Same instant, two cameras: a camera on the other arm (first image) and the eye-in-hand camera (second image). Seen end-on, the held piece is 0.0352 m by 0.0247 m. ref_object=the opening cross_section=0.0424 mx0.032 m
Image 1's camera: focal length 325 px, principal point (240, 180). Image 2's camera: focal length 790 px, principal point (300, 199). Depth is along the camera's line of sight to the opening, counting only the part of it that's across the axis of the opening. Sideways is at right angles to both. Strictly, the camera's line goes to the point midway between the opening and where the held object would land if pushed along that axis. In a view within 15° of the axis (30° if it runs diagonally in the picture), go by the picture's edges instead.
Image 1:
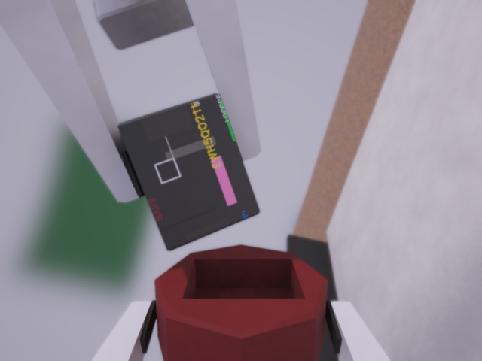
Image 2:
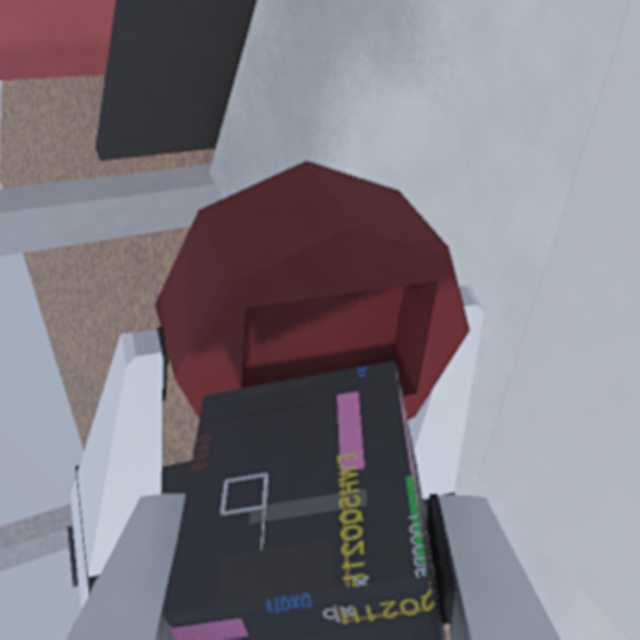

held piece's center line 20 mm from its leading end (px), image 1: (192, 177)
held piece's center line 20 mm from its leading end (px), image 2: (313, 511)
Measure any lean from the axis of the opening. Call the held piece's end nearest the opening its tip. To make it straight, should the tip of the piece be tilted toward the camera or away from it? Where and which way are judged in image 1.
The tip should be tilted 4° away from the camera.
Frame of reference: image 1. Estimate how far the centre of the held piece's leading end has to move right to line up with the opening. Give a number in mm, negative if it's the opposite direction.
12.8
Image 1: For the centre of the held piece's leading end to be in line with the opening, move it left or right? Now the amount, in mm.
12.8 mm right
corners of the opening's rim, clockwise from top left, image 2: (245, 307), (438, 280), (417, 393), (239, 427)
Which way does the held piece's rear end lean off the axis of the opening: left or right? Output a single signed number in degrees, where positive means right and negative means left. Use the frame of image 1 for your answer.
-19
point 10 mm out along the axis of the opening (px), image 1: (243, 252)
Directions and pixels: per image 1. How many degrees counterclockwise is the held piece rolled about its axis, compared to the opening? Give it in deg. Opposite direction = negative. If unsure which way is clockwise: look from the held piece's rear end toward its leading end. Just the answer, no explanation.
17
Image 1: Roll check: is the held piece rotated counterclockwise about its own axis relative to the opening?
yes
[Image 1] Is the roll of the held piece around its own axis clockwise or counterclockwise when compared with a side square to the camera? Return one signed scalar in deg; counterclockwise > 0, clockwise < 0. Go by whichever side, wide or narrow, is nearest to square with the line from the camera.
6
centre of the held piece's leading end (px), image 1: (210, 226)
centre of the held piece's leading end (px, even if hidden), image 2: (312, 426)
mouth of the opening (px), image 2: (338, 354)
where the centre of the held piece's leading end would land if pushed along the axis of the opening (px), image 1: (211, 274)
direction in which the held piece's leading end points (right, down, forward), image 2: [0.01, -0.44, 0.90]
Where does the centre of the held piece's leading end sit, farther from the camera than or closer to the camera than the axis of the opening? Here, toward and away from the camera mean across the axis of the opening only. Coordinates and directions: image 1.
farther
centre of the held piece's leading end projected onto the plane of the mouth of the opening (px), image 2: (281, 357)
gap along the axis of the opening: 20.0 mm
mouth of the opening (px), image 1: (243, 276)
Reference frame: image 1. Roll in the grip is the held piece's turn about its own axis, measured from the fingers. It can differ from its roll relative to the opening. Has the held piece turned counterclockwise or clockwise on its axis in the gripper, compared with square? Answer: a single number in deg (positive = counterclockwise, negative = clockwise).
13
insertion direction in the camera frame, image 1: [0.00, 0.98, 0.20]
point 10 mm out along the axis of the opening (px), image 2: (355, 386)
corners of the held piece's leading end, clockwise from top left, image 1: (167, 236), (241, 206), (258, 214), (170, 251)
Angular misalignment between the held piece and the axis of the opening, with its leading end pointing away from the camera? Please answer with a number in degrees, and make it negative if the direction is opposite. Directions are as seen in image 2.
11
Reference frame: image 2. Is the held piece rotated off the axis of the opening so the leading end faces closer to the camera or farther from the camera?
farther
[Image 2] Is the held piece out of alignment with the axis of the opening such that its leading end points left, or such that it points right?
right
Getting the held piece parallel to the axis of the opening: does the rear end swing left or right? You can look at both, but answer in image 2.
right
